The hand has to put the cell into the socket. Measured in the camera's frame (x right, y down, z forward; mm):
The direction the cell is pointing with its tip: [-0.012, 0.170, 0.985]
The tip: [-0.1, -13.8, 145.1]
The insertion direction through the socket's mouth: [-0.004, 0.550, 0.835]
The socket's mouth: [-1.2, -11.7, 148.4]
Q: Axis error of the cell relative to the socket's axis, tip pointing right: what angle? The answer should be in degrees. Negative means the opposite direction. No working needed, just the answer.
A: 0

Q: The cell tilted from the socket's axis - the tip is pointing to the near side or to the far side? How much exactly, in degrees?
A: far side, 24 degrees

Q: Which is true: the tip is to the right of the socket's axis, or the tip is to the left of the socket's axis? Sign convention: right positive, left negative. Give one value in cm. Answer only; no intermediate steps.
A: 0.10
